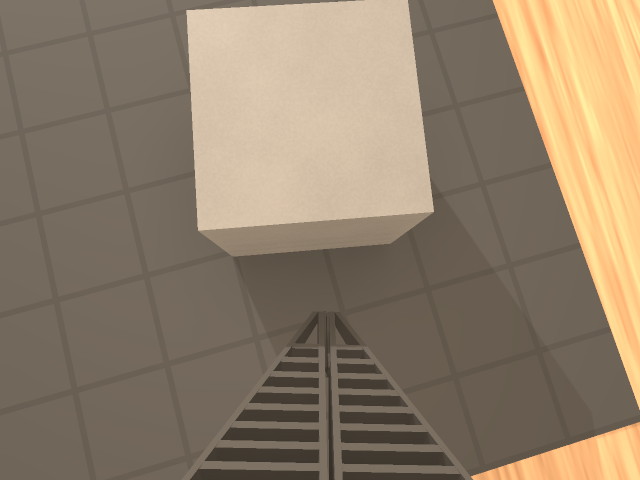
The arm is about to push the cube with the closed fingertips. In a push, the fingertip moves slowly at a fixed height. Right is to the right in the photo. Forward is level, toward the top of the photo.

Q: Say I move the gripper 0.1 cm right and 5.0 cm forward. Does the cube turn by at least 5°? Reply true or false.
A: true

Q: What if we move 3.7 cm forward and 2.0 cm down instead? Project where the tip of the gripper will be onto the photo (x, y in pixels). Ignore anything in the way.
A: (323, 213)

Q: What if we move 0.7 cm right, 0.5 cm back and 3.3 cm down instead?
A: (340, 328)

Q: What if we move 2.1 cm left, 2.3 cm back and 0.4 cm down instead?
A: (256, 390)

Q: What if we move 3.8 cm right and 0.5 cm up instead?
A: (453, 317)

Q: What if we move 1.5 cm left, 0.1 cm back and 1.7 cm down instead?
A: (280, 319)
